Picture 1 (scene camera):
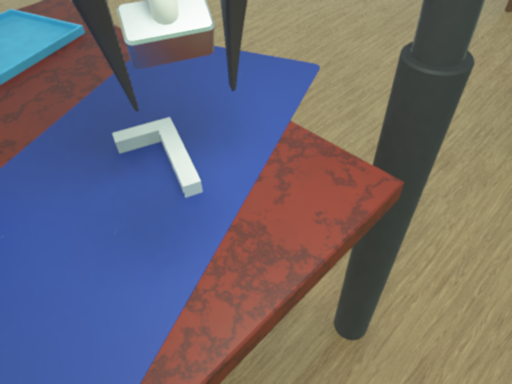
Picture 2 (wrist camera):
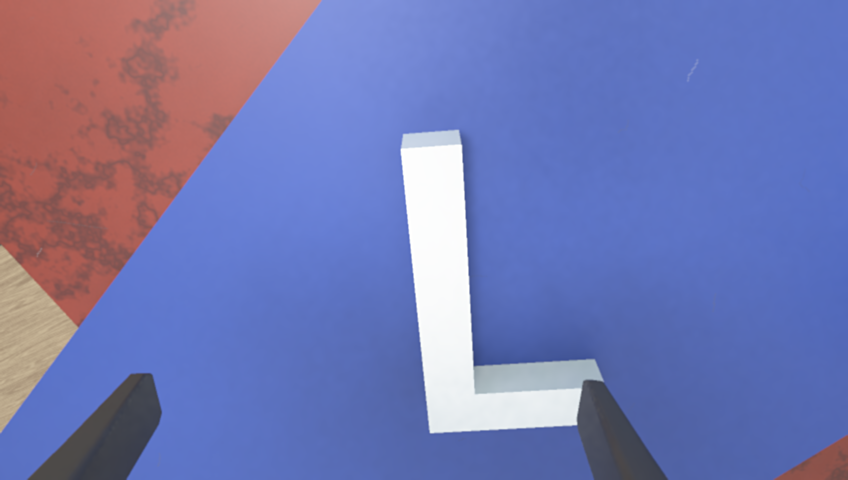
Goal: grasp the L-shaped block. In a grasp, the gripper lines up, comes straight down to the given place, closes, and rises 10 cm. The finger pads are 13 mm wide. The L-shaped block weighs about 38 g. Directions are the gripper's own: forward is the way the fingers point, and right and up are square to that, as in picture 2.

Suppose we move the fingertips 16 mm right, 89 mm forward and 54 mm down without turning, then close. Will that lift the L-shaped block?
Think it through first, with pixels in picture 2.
Open fingertips: (331, 342) and (546, 346)
Their height above the table: 2 mm
Way in: clear.
The fingers overlap it by 13 mm from their tips.
Width at the pads: 17 mm
Once gripped, the pads press on it head-on.
Weight: about 38 g
Center of mass: (472, 326), 14 mm horizontally from the middle of where it's gripped
The pads can hold that.
Answer: Yes.
